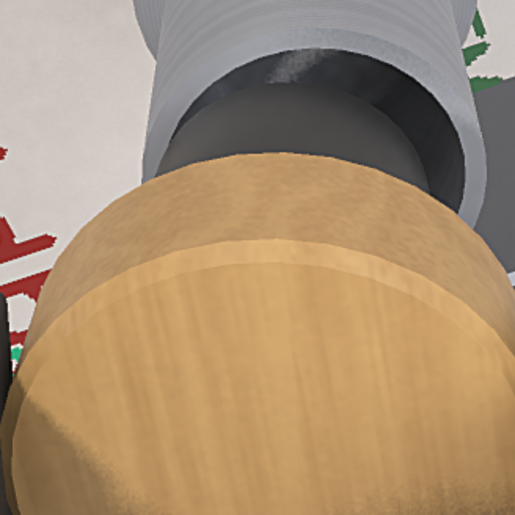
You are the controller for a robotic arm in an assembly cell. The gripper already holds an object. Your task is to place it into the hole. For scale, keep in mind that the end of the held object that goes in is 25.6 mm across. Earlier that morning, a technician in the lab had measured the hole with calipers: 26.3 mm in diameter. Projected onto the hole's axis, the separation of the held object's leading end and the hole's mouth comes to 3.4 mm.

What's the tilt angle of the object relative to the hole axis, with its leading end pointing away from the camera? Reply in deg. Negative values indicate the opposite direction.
1

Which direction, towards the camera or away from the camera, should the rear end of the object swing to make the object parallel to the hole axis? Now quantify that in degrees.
Away, 1°

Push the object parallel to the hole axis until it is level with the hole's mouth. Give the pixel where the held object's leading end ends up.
(291, 182)

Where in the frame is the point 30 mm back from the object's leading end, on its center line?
(275, 438)

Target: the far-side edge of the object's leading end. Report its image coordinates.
(295, 316)

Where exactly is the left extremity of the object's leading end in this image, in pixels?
(154, 205)

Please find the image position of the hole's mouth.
(315, 182)

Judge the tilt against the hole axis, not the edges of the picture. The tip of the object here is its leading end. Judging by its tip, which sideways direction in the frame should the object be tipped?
Left

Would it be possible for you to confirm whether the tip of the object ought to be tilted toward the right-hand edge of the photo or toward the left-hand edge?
It ought to be tilted toward the left-hand edge.
